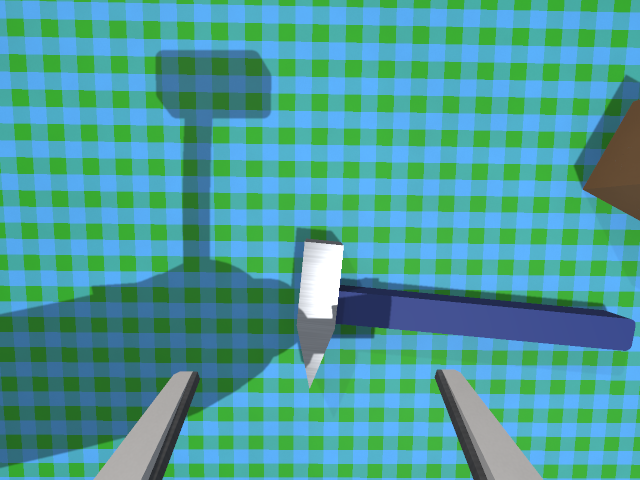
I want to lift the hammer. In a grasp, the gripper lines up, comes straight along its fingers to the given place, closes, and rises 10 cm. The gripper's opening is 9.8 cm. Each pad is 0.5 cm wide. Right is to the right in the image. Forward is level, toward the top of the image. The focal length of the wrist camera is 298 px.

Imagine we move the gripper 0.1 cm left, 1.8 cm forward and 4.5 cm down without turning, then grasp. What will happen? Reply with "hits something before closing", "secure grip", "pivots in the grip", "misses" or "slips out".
misses

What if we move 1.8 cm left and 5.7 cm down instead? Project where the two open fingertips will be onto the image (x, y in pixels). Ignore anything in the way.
[207, 324] and [369, 323]

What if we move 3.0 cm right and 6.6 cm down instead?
[287, 318] and [440, 317]

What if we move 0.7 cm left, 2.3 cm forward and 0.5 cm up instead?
[174, 325] and [424, 323]

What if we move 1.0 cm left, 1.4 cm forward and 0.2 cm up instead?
[171, 344] and [414, 342]

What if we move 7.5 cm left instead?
[15, 375] and [254, 373]

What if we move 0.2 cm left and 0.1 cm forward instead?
[195, 373] and [431, 371]
